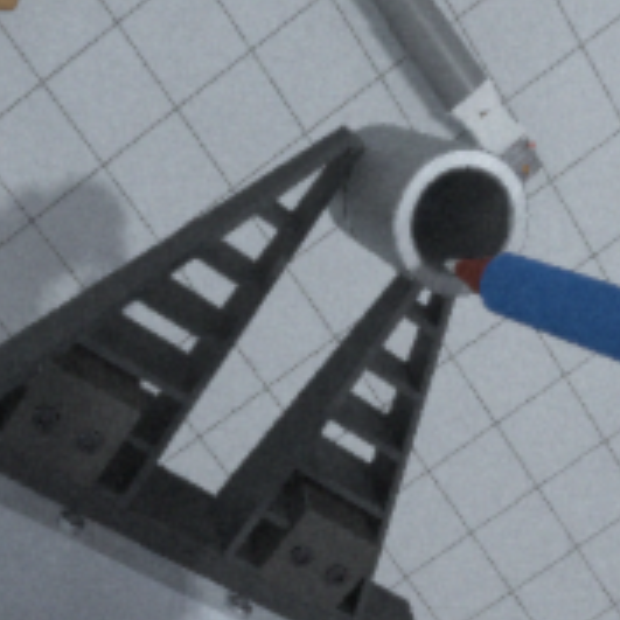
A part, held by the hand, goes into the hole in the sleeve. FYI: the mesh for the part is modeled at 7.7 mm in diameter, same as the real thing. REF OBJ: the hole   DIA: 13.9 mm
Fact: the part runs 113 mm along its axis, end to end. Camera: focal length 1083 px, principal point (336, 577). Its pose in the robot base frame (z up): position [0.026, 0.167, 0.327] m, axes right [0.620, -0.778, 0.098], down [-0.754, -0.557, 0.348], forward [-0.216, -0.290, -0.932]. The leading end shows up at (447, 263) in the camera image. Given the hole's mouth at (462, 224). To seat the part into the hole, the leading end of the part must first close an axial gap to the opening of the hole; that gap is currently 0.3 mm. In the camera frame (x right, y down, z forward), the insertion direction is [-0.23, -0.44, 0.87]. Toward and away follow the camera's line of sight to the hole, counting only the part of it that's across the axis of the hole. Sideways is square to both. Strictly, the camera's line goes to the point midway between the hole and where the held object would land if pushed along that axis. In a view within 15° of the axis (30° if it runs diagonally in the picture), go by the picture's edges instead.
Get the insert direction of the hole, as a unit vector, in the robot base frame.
[0.00, 0.17, -0.99]
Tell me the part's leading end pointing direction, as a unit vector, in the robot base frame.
[-0.15, 0.38, -0.91]
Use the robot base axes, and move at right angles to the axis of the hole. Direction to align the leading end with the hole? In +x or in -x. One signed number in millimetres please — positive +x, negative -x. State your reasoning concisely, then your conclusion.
Move down in the image ≈ -5.4 mm, along [-0.98, -0.22, -0.04]
Move away from the camera ≈ -0.5 mm, along [0.22, -0.96, -0.17]
x: -5.4 × -0.98 + -0.5 × 0.22 = 5.2 mm
So: 5.2
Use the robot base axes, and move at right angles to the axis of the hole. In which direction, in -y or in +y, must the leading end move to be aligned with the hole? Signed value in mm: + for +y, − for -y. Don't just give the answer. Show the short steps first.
Move down in the image ≈ -5.4 mm, along [-0.98, -0.22, -0.04]
Move away from the camera ≈ -0.5 mm, along [0.22, -0.96, -0.17]
y: -5.4 × -0.22 + -0.5 × -0.96 = 1.7 mm
So: 1.7
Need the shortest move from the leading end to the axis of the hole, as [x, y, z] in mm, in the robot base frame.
[5.2, 1.6, 0.3]
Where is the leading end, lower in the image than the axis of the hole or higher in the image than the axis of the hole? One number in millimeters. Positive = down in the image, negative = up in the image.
5.4
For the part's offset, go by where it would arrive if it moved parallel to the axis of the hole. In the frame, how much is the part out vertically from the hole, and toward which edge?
5.4 mm, toward the bottom edge
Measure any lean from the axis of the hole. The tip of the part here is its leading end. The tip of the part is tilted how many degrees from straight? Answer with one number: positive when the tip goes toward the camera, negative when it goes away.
+14°
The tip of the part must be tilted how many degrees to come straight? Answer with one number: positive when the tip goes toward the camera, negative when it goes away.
-14°
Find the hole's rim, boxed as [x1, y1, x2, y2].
[413, 169, 511, 276]
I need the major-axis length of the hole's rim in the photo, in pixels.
109
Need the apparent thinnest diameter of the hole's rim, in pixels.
96
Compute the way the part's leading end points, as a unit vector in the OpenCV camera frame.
[-0.47, -0.42, 0.78]
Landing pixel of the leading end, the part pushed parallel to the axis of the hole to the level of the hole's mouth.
(446, 263)
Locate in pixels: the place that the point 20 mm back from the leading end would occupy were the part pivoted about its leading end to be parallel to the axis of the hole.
(500, 294)
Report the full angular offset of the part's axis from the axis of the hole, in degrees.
15
